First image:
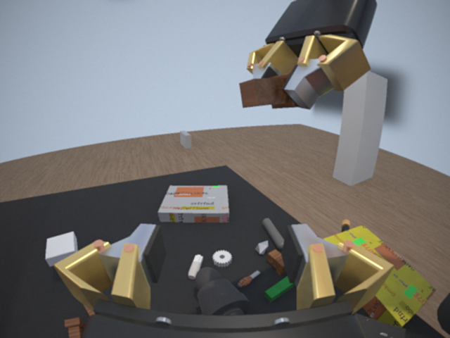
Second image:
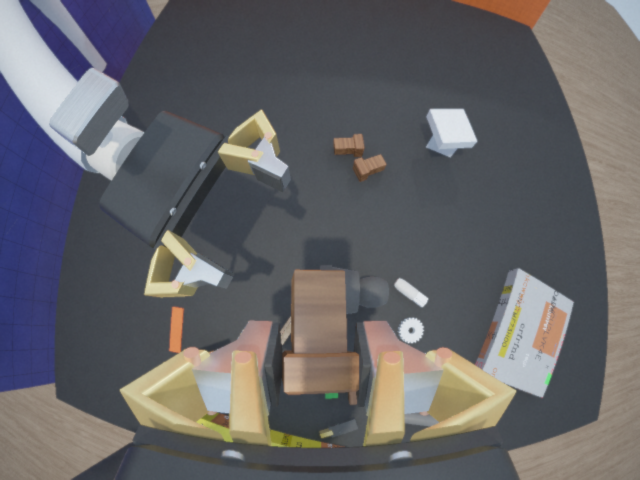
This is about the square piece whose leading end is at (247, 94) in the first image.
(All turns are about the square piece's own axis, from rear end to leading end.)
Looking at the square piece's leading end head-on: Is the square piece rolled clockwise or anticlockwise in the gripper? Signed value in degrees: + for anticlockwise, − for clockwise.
9
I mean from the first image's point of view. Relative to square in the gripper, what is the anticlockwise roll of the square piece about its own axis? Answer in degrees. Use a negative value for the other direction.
9
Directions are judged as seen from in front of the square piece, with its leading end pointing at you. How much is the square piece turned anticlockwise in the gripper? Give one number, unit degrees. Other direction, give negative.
9
